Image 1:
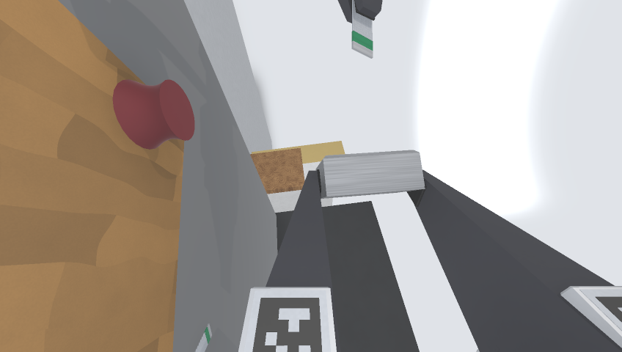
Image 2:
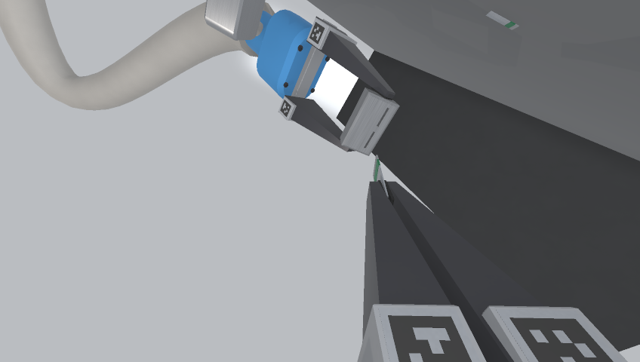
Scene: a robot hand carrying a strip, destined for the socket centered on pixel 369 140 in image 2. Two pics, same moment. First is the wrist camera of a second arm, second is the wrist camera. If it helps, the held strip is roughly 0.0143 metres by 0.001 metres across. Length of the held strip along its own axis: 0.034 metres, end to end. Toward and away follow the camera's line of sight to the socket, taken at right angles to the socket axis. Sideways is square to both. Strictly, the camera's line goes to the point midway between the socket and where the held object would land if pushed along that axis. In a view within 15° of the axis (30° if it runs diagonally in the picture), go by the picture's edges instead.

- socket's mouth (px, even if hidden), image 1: (375,159)
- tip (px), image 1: (362,53)
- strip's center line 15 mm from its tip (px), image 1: (362,28)
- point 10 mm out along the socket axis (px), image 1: (373,141)
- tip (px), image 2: (375,165)
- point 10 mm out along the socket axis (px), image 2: (371,145)
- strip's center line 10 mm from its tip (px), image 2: (377,176)
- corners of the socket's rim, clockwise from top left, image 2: (373,131), (375,132), (365,148), (363,147)
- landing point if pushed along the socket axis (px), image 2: (361,131)
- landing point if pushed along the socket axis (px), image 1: (375,155)
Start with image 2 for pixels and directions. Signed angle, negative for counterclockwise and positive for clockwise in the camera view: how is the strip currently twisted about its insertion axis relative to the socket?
-25°
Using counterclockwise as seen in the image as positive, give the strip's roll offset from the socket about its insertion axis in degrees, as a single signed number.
25
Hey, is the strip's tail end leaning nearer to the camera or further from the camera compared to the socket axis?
further
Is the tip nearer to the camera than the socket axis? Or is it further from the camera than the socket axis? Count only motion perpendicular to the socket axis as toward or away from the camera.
nearer
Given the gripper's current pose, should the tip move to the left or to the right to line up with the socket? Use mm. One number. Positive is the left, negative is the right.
-3.2
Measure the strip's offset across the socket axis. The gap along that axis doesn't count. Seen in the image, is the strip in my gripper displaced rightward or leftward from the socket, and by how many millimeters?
Leftward, 3.2 mm
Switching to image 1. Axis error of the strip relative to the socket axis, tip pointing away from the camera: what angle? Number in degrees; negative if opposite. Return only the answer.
-2
